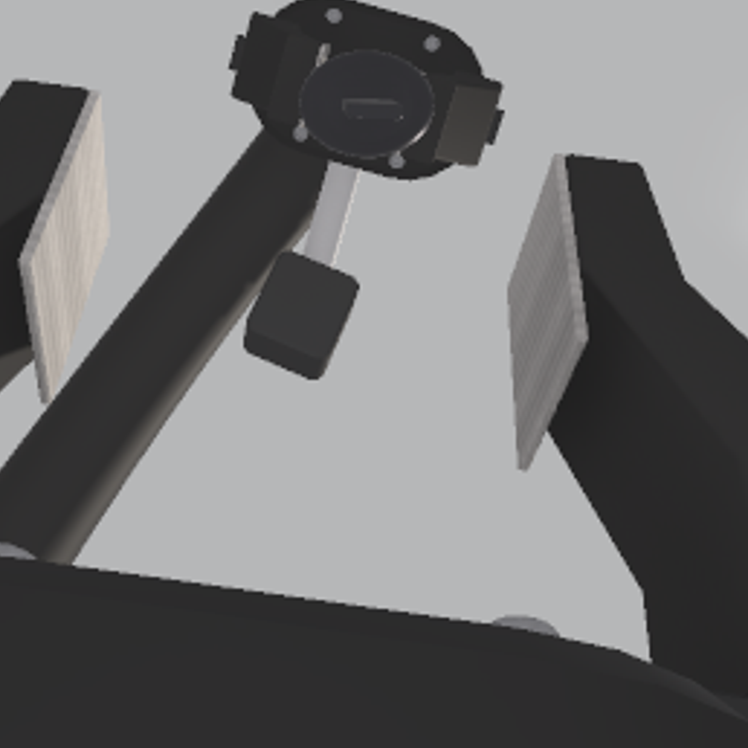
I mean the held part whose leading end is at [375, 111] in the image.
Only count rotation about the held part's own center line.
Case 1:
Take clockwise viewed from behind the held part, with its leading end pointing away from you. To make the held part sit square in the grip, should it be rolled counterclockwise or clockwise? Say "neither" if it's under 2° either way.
counterclockwise

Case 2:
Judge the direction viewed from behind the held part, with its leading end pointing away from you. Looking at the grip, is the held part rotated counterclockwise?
no

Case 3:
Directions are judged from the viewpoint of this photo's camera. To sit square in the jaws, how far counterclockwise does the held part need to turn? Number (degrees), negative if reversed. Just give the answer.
-14
